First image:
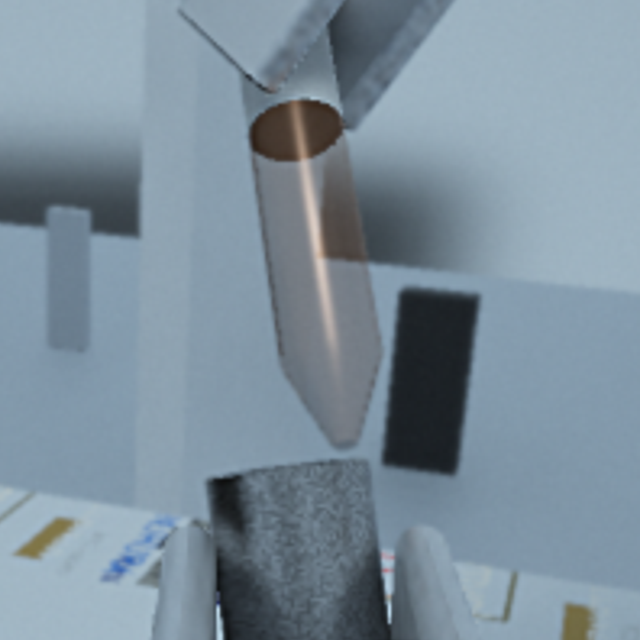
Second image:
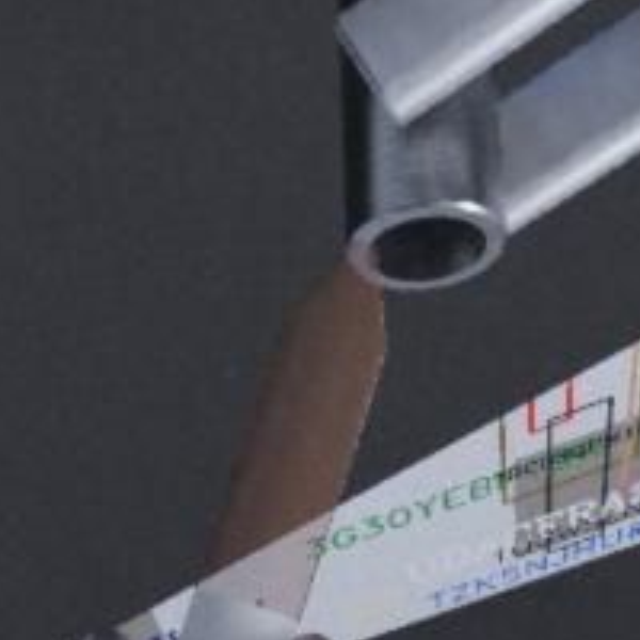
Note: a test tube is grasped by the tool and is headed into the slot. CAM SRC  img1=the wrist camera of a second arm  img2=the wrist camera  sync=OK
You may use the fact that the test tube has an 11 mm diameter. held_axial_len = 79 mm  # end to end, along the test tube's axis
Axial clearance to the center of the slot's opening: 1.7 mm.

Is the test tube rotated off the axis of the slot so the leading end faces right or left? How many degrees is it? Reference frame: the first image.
Right, 1°

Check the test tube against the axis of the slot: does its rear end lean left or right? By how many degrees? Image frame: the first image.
Left, 1°

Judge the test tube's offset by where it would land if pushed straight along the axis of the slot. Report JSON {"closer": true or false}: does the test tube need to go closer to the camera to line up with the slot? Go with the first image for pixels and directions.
{"closer": true}

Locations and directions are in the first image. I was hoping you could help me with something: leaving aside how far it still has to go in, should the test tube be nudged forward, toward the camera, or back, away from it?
forward

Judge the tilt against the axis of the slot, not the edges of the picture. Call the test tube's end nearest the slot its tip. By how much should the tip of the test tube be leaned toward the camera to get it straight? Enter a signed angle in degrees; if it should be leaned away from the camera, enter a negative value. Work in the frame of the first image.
-20°

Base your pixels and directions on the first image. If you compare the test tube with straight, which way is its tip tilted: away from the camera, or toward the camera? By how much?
Toward the camera, 20 degrees
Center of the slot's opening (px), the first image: (286, 467)
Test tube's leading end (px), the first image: (345, 445)
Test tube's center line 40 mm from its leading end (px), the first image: (295, 128)
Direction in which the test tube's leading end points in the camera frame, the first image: [0.11, 0.93, -0.35]
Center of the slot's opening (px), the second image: (425, 250)
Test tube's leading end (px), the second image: (363, 246)
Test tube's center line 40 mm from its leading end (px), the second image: (244, 613)
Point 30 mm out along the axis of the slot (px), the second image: (439, 516)
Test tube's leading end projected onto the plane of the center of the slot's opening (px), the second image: (362, 232)
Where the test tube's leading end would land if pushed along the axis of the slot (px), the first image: (347, 461)

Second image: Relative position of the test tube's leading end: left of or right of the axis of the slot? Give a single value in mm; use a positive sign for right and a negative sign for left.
-6.4

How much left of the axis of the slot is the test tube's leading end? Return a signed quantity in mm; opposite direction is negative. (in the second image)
+6.4
